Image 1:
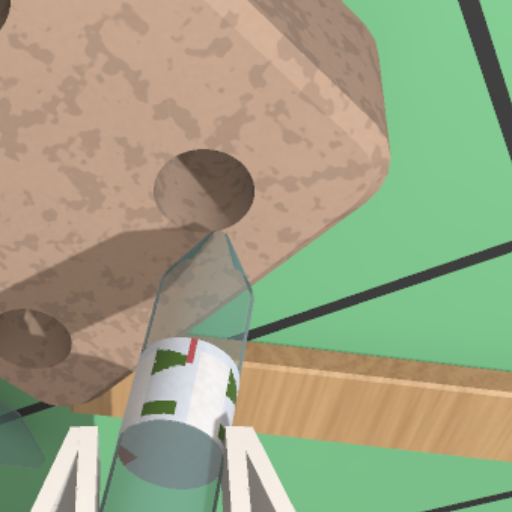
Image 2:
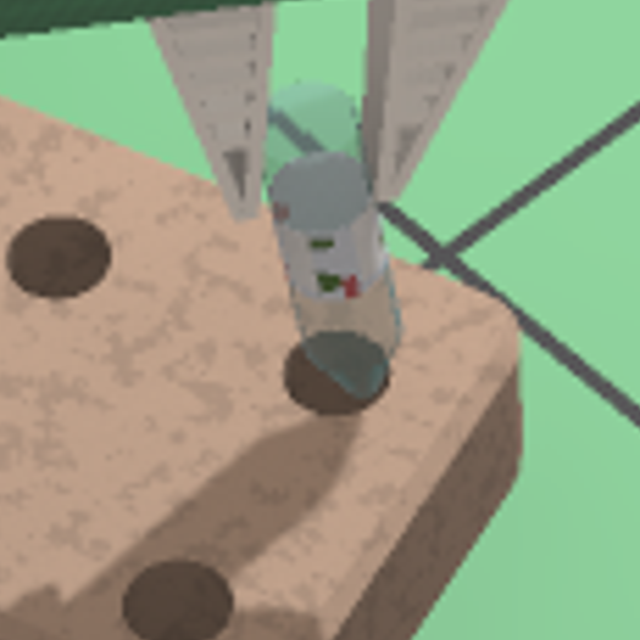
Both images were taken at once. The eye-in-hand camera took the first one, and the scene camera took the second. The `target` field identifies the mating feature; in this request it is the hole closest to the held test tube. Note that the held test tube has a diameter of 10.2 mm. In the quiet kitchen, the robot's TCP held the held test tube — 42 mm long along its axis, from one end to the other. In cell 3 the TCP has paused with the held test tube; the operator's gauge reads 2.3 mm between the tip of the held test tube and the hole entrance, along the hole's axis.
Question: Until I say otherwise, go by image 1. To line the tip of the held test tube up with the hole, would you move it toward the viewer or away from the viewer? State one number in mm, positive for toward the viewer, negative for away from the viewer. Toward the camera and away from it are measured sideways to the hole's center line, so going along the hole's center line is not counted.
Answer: 5
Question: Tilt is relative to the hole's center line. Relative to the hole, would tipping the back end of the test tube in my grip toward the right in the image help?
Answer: Yes
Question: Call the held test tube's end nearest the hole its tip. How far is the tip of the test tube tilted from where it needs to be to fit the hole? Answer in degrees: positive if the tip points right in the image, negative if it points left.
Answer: +7°
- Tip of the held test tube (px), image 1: [218, 239]
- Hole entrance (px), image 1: [203, 192]
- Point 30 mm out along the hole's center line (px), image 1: [191, 398]
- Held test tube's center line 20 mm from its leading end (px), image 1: [189, 368]
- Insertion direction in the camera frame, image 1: [0.08, -0.80, 0.59]
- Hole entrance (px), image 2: [336, 373]
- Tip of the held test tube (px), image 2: [364, 389]
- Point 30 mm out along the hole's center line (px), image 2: [328, 179]
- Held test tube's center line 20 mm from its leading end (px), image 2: [336, 265]
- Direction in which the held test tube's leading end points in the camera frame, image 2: [0.15, 0.55, 0.82]
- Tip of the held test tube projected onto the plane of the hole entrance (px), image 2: [364, 403]
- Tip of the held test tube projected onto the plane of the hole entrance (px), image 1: [218, 226]
